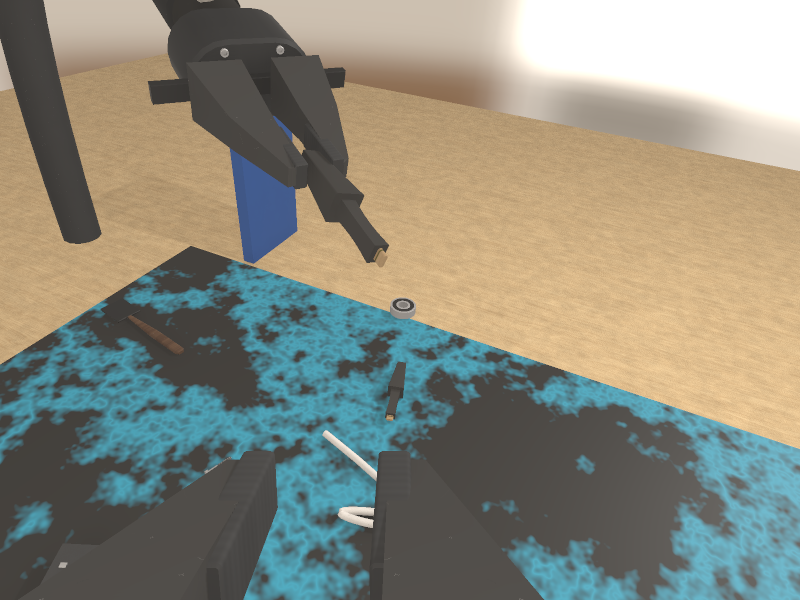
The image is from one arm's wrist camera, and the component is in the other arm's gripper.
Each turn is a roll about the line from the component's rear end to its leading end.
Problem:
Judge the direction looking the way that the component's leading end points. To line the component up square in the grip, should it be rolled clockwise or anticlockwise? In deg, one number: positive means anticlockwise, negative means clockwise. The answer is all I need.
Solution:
-15
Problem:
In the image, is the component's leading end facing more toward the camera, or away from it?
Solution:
Toward
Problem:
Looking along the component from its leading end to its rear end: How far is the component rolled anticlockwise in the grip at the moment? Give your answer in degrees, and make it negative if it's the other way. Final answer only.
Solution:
-15
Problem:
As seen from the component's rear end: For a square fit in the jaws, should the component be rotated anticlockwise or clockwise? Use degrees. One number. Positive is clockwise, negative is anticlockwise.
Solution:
15
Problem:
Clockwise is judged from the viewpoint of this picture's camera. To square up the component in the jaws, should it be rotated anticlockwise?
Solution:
Yes
